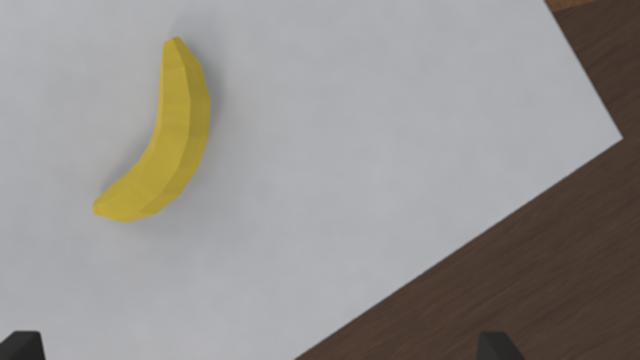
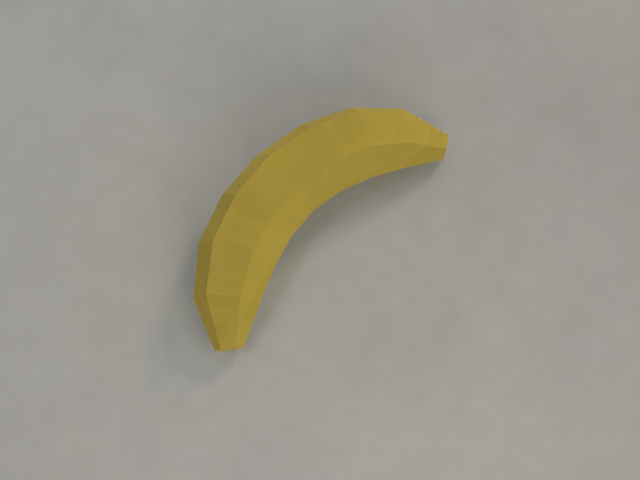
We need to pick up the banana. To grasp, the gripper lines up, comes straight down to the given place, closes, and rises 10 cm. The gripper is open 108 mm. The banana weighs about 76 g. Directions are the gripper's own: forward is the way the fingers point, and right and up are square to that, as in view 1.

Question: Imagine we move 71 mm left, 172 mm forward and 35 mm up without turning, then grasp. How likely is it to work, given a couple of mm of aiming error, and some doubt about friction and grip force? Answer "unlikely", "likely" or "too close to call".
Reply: likely

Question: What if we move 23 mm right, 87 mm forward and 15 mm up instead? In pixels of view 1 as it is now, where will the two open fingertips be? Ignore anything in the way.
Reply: (218, 190) and (456, 192)
